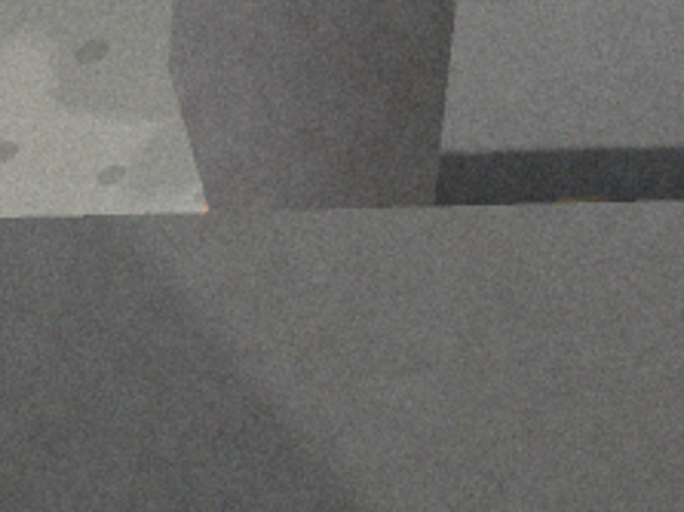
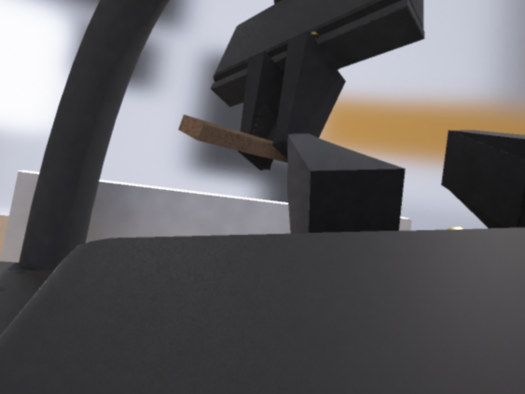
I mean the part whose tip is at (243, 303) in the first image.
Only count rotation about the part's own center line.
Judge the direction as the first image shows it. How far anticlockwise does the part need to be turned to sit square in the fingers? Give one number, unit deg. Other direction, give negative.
-28.2
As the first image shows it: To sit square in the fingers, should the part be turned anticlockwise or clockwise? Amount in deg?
28.2 deg clockwise
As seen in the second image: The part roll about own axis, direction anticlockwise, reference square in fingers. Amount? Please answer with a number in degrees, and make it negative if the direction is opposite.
-28.2
